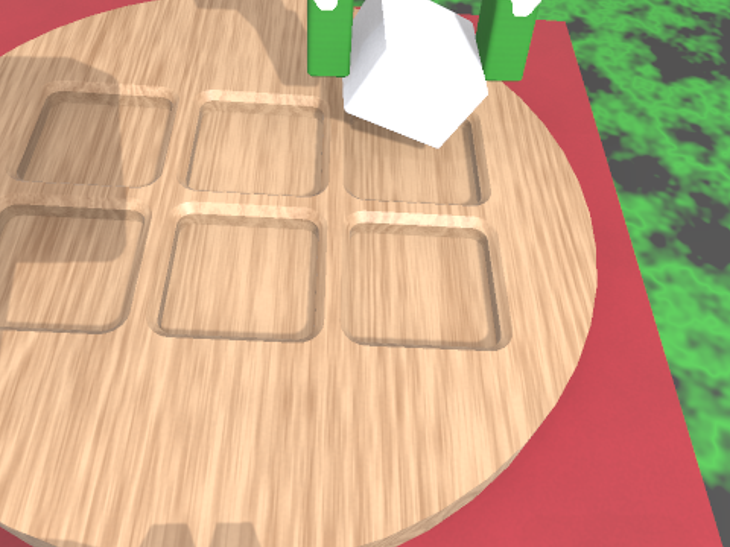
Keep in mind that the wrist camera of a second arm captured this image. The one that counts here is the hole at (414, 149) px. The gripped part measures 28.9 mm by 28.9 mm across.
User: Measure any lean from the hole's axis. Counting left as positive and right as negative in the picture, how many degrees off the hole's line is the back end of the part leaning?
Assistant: -25°
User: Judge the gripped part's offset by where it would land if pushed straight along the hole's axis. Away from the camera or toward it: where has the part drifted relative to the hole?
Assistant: Away from it
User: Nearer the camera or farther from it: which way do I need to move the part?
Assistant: Nearer the camera.
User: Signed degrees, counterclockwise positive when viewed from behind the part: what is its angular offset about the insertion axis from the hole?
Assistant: +3
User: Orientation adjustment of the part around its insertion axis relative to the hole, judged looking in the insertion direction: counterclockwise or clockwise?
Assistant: clockwise
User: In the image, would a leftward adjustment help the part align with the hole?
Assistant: No
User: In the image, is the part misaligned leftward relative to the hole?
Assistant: Yes
